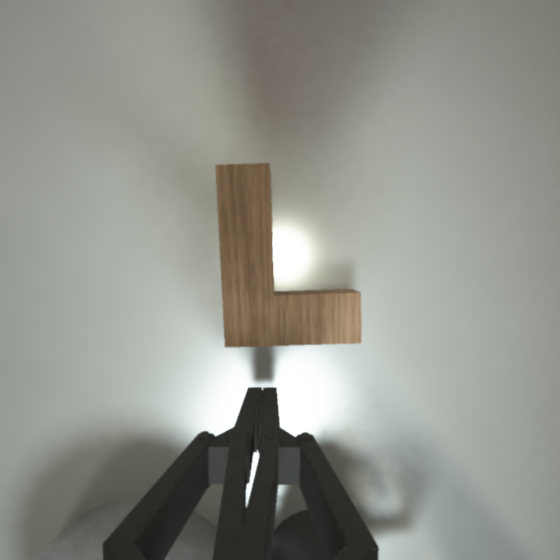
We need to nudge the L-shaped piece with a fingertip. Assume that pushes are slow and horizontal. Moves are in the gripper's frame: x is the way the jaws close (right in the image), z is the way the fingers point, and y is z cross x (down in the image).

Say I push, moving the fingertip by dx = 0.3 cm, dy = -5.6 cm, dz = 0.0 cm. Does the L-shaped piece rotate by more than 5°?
No

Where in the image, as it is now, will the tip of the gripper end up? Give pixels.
(267, 310)

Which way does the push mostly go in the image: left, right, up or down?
up

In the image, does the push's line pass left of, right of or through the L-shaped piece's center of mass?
Through it

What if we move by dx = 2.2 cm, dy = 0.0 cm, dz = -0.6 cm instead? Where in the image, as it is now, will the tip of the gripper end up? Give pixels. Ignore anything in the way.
(298, 405)
